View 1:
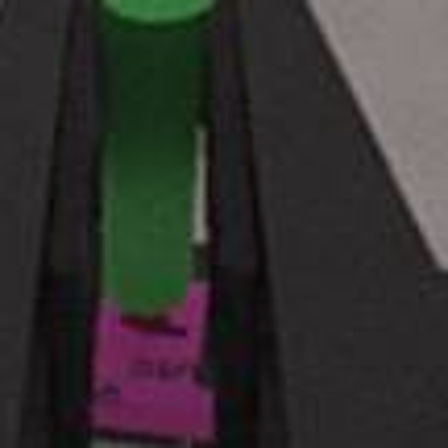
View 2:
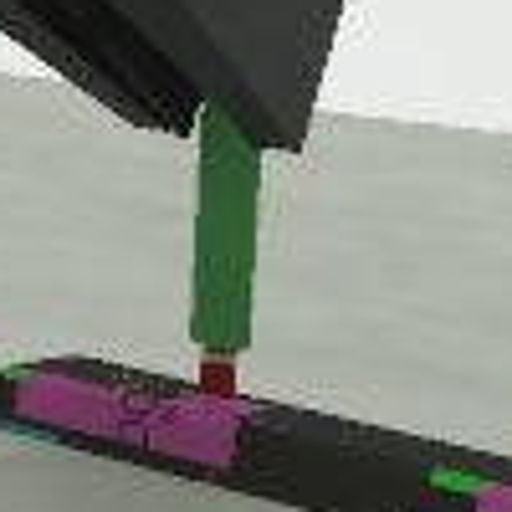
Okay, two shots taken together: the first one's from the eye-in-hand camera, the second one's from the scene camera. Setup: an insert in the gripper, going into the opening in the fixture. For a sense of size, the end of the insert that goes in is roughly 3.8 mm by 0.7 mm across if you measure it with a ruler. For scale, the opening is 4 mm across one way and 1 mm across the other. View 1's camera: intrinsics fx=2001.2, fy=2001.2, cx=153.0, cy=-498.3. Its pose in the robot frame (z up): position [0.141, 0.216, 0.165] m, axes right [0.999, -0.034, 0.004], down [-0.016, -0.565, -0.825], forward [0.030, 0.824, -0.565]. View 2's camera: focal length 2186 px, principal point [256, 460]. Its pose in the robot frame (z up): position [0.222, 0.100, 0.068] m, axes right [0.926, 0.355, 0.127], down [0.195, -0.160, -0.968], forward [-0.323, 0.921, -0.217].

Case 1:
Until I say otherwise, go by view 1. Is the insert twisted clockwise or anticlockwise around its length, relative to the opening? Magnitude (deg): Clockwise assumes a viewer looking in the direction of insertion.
anticlockwise, 7 degrees
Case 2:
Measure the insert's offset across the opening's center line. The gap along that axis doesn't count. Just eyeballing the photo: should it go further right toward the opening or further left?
It should go further right.
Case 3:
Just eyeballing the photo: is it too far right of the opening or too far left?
It's too far left.
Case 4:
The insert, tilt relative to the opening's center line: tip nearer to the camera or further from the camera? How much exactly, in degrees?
further, 11 degrees
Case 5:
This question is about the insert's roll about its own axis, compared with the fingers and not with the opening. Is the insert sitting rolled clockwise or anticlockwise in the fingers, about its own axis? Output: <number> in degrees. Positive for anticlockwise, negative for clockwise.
0
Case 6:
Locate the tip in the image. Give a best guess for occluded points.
[145, 322]
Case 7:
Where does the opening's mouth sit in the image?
[161, 329]
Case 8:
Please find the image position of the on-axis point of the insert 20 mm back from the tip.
[149, 207]
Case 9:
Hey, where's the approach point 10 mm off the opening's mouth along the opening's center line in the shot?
[162, 250]
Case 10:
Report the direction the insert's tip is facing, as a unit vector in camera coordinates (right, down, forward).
[-0.02, 0.70, 0.72]
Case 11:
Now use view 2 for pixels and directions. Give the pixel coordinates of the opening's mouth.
[226, 406]
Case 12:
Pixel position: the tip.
[216, 396]
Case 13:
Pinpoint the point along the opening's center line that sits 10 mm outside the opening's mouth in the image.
[238, 311]
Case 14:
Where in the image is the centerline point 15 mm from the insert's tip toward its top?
[224, 258]
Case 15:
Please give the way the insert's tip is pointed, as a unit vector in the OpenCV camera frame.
[-0.06, 0.92, 0.40]
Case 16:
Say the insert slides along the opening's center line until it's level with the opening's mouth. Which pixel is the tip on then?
[215, 404]
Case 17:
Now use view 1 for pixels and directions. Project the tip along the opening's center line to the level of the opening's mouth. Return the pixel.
[145, 328]
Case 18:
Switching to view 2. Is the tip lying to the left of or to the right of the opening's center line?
left
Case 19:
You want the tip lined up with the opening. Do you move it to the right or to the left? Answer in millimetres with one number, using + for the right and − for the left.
1.1
